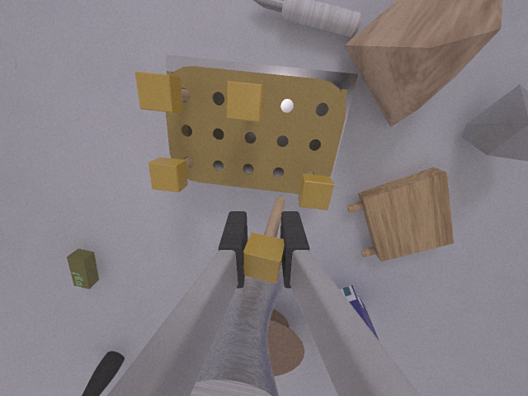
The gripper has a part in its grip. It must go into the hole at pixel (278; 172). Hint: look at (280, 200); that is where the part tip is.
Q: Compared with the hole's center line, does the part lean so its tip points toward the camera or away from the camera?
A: toward
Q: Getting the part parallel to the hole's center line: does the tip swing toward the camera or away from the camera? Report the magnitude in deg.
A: away, 8.4°
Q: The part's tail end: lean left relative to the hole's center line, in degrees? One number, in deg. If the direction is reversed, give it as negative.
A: +8.8
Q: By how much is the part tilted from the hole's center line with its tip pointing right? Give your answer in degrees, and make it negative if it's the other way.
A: +8.8
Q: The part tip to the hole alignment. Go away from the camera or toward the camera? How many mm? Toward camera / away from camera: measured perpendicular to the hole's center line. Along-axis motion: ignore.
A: toward, 11.8 mm
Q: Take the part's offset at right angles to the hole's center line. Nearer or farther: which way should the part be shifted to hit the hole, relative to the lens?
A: Nearer
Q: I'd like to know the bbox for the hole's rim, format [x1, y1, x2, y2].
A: [272, 167, 284, 177]
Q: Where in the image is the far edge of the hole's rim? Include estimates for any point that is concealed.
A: (278, 177)
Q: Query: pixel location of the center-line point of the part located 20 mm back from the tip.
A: (274, 221)
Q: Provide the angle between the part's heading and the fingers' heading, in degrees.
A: 14.7°
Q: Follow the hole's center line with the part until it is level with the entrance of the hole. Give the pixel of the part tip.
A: (280, 189)
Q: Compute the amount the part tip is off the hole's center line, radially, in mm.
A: 11.9 mm
